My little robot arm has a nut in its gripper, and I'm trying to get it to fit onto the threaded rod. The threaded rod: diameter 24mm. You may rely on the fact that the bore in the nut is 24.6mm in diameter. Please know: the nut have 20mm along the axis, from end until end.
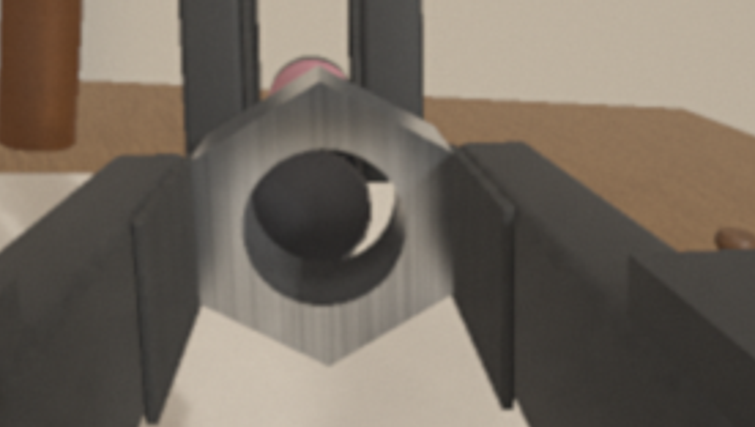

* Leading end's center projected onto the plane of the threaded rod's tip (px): (322,184)
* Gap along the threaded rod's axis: 6.4 mm
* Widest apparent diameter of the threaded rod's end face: 121 px
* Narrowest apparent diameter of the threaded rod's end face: 115 px
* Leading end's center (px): (323,193)
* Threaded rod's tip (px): (307,211)
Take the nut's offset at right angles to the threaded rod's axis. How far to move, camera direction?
5.0 mm away from the camera.
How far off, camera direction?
5.0 mm too close to the camera.
